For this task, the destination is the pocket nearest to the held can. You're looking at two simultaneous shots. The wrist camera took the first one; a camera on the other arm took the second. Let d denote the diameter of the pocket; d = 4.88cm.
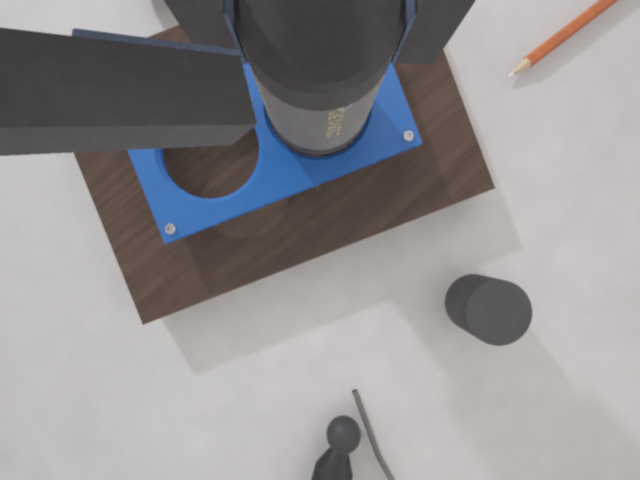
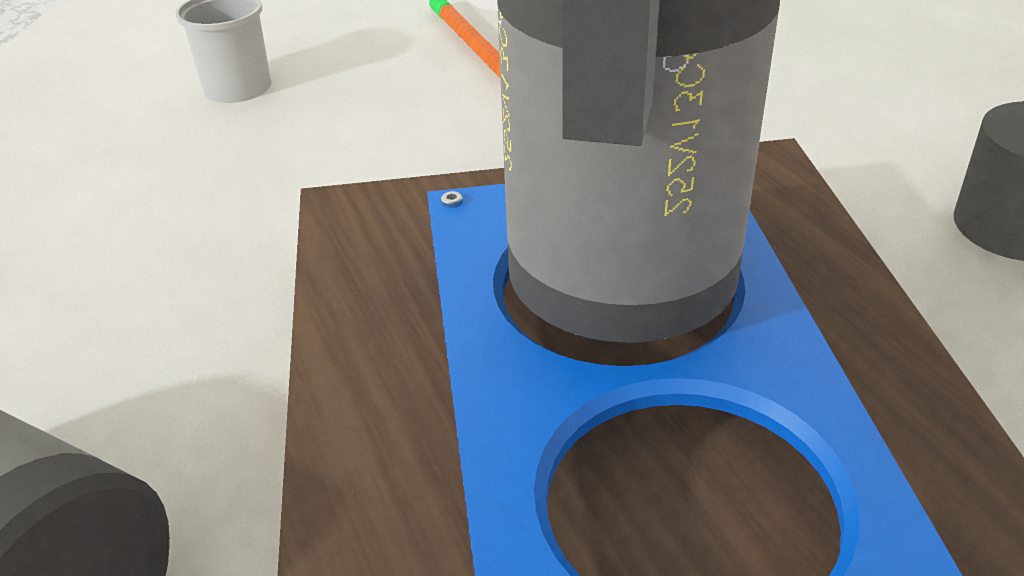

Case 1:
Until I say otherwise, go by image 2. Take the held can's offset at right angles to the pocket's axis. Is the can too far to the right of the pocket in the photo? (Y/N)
Y
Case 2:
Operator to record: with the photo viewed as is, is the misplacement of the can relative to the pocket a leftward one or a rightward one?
Rightward
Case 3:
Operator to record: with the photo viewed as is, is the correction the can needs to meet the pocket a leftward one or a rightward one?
Leftward
